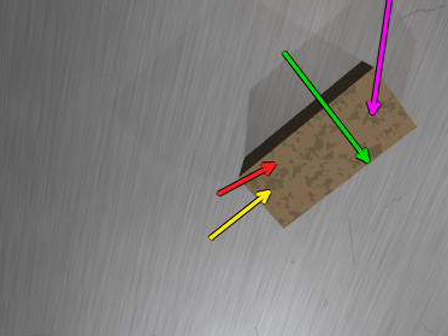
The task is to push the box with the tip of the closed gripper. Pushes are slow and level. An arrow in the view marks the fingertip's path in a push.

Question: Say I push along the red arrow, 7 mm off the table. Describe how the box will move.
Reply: It slides along with almost no turn.
